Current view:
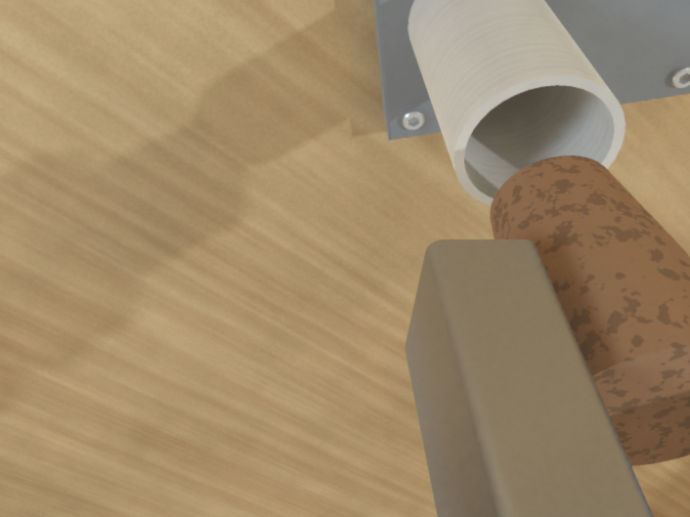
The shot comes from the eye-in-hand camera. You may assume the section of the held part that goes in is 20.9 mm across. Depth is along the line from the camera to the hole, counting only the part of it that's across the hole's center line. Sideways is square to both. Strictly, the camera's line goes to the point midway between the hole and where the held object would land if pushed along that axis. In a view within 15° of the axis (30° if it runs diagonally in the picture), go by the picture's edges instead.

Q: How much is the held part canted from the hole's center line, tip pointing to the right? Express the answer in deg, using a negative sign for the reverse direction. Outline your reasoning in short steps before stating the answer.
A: Tip at (551, 203)
30 mm back along its center line: (647, 389)
If it were straight, that would be at (641, 389)
The difference has a component of 5.2 px to the right
At about 10.28 px/mm, that's 5.2 / 10.28 = 0.5 mm
Its tail end leans asin(0.5 / 30) = 1° that way, so its tip points to the left
So: -1

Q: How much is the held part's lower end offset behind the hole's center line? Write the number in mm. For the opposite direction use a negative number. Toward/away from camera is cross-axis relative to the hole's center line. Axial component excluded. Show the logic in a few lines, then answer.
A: Tip at (551, 203), hole at (537, 148)
Gap along the axis ≈ 9.5 mm
Pushed straight in, it lands at (530, 162)
Its miss has a component of 9.7 px away from the viewer
Scale that way ≈ 5.06 px/mm
Offset = 9.7 / 5.06 = 1.9 mm
So: +1.9
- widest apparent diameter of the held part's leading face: 129 px
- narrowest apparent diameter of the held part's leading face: 84 px
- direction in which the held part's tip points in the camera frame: [-0.02, -0.65, 0.76]
